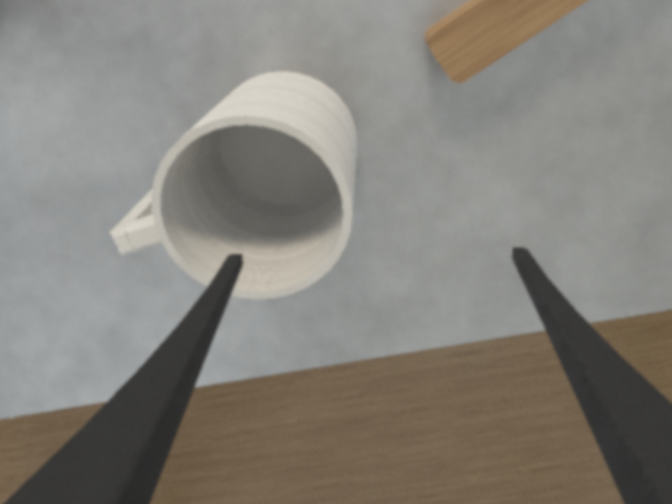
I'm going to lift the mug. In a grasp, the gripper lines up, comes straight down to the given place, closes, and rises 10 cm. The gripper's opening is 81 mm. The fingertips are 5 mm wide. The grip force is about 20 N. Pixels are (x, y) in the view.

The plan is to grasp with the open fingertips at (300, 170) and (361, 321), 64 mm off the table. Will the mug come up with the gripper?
Yes
